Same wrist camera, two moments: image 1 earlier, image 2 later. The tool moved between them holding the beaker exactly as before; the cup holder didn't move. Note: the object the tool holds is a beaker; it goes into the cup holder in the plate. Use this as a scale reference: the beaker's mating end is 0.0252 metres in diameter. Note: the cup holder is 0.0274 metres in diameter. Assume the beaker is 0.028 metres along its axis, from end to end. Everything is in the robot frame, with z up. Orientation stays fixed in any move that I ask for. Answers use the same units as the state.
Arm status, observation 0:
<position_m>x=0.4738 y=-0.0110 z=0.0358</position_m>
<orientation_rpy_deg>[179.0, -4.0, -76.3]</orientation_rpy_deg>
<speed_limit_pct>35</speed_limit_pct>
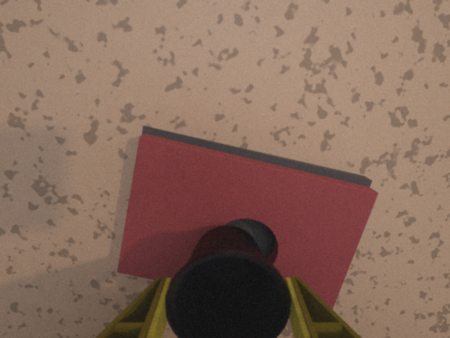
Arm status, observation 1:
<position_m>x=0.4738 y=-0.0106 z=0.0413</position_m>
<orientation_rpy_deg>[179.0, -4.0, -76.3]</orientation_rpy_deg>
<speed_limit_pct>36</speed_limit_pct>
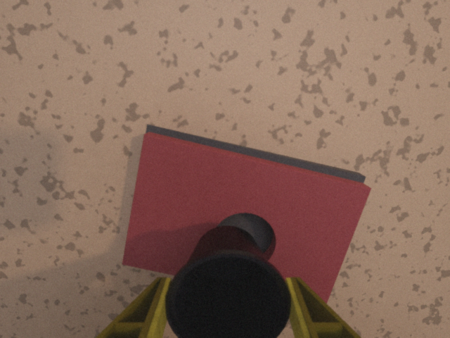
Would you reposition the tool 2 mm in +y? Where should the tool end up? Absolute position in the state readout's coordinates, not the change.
x=0.4738 y=-0.0086 z=0.0413
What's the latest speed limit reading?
36%
